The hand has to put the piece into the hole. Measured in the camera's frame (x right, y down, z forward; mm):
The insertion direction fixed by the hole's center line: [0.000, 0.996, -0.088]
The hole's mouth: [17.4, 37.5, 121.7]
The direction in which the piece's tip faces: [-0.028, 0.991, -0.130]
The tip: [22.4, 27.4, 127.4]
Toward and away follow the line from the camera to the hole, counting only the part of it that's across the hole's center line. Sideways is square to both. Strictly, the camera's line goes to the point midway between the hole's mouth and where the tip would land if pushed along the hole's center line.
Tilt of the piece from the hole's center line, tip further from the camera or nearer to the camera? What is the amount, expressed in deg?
2.6 degrees nearer

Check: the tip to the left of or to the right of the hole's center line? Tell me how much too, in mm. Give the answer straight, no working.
4.2 mm right

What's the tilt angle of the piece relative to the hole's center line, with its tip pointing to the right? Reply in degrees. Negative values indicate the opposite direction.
-1.2

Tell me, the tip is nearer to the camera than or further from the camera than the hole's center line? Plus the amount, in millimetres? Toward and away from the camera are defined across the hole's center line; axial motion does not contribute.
5.4 mm further
